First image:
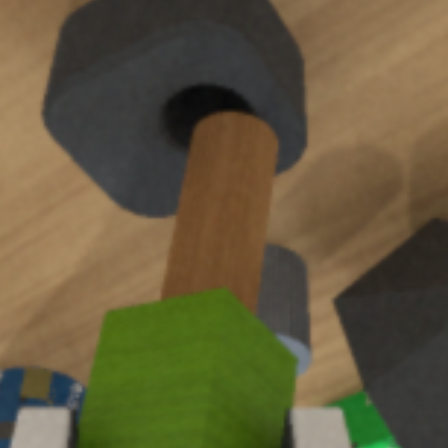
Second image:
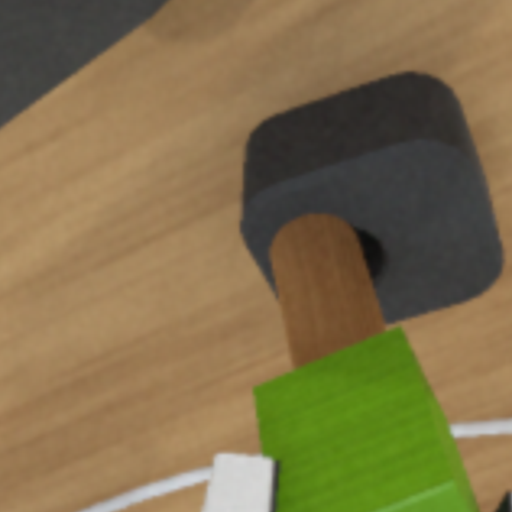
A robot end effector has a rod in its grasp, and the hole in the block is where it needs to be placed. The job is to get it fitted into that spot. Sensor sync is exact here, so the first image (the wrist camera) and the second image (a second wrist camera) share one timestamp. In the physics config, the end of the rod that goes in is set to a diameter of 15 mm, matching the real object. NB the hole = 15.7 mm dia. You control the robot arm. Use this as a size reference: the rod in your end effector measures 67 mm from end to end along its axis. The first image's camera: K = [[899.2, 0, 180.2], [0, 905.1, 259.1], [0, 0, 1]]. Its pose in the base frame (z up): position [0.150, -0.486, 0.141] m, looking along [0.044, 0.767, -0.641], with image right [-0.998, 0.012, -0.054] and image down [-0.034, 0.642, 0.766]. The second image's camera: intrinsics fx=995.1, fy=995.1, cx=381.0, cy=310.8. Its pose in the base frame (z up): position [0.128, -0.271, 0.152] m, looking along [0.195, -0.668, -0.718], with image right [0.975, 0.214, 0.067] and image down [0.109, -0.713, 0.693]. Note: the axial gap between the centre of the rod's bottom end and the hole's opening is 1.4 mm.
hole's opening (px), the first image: (207, 122)
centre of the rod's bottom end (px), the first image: (235, 142)
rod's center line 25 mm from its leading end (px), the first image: (215, 261)
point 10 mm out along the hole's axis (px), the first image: (205, 163)
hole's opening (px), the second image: (339, 263)
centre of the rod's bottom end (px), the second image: (314, 251)
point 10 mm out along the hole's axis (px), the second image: (342, 302)
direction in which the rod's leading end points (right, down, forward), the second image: [-0.20, -0.61, 0.77]
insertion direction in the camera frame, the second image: [-0.07, -0.69, 0.72]
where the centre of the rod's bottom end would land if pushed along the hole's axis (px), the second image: (314, 246)
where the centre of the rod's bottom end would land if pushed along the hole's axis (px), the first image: (235, 136)

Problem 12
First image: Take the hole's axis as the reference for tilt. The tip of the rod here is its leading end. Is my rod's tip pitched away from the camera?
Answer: No.

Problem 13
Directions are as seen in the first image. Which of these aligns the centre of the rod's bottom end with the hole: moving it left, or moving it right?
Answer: left

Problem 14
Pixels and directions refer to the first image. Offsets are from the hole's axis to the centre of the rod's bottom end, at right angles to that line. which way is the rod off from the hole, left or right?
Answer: right

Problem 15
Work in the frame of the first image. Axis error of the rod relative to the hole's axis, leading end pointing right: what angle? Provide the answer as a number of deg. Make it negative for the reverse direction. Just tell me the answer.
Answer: 6.3

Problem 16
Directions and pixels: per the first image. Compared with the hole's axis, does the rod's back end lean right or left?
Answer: left

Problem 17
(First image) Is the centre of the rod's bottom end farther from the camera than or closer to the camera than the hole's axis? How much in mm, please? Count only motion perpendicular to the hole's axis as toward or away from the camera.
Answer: 3 mm farther
